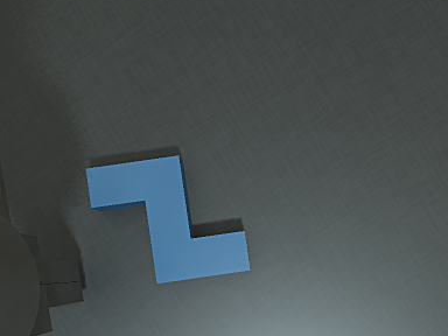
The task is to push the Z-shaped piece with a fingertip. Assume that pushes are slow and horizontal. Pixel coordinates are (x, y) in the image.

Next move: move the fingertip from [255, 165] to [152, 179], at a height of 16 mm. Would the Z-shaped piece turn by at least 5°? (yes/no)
yes
